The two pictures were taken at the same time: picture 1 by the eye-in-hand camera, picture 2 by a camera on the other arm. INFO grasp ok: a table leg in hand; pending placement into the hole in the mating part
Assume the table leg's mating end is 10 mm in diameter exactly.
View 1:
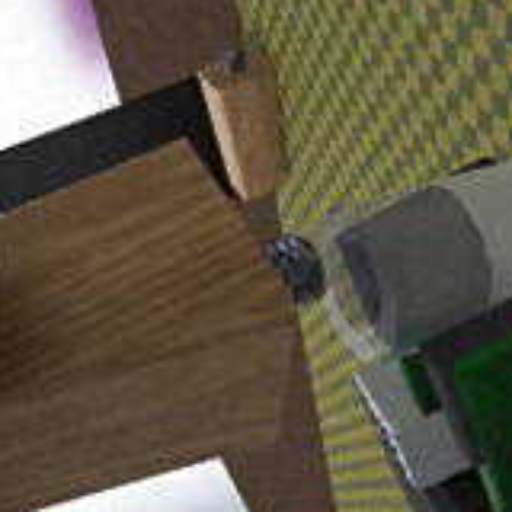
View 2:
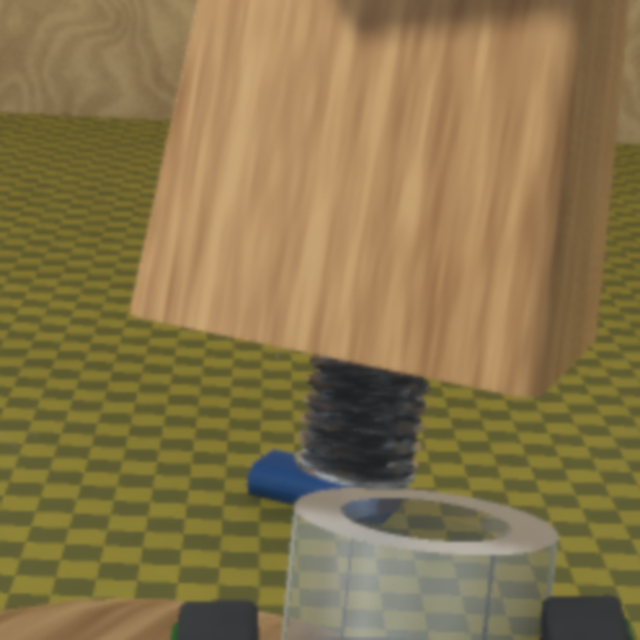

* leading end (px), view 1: (310, 265)
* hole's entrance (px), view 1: (353, 285)
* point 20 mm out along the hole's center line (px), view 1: (209, 324)
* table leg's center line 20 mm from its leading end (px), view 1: (172, 313)
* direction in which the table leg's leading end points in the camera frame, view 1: [0.93, -0.32, 0.19]
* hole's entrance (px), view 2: (425, 518)
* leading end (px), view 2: (354, 471)
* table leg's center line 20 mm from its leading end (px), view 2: (393, 225)
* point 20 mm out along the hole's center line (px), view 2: (451, 269)
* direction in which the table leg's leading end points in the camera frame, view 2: [-0.14, 0.98, 0.14]
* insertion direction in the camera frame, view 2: [-0.10, 0.99, 0.08]
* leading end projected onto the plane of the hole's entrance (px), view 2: (350, 509)
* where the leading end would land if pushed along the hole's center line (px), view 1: (331, 259)
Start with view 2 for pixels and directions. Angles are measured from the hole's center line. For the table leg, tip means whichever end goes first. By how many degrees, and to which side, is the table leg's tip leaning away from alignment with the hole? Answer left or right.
3 degrees, left
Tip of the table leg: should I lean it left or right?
Right.
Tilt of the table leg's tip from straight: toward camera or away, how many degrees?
Away, 3°
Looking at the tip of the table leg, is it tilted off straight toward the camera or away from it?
Away
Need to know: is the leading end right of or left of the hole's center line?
left
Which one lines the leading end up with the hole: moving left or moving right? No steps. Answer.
right
